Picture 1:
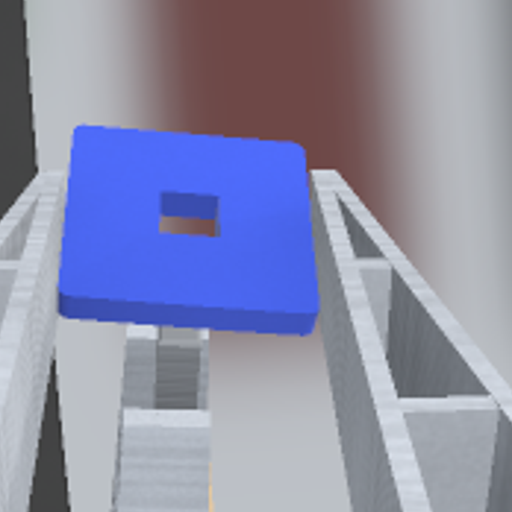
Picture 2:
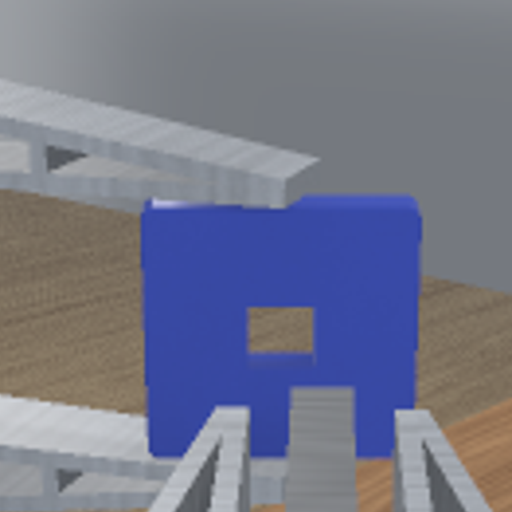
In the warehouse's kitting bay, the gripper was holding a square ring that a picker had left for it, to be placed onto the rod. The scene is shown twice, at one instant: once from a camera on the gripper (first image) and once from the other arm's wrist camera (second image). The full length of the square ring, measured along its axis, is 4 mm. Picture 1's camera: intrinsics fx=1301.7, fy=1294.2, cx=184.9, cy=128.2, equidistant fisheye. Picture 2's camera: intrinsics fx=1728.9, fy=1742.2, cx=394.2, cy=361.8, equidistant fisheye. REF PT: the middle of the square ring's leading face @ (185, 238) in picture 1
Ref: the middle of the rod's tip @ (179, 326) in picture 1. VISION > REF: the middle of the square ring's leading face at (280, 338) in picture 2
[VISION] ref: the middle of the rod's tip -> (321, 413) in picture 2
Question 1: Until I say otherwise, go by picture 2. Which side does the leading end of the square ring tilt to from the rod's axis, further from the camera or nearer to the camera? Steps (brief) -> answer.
Leading end at (280, 338)
10 mm back along its center line: (280, 303)
If it were straight, that would be at (283, 309)
The difference has a component of 5.8 px nearer to the camera
At about 8.07 px/mm, that's 5.8 / 8.07 = 0.7 mm
Its rear end leans asin(0.7 / 10) = 4° that way, so its leading end points further from the camera
Final answer: Further

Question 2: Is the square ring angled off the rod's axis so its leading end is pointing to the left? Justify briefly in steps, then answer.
Leading end at (280, 338)
10 mm back along its center line: (280, 303)
If it were straight, that would be at (283, 309)
The difference has a component of 2.7 px to the left
At about 8.46 px/mm, that's 2.7 / 8.46 = 0.3 mm
Its rear end leans asin(0.3 / 10) = 2° that way, so its leading end points to the right
Final answer: No
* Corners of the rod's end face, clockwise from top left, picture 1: (162, 314), (196, 314), (196, 339), (162, 338)
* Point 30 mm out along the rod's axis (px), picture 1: (187, 164)
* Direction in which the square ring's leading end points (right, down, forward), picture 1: [-0.11, 0.76, 0.64]
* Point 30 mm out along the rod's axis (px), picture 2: (322, 315)
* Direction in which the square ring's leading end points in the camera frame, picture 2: [0.06, 0.42, -0.90]
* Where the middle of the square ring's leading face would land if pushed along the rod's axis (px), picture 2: (275, 412)
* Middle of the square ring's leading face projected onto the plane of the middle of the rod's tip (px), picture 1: (179, 351)

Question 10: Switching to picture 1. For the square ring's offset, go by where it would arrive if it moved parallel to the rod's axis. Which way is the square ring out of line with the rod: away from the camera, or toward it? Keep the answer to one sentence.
It is out of line toward the camera.
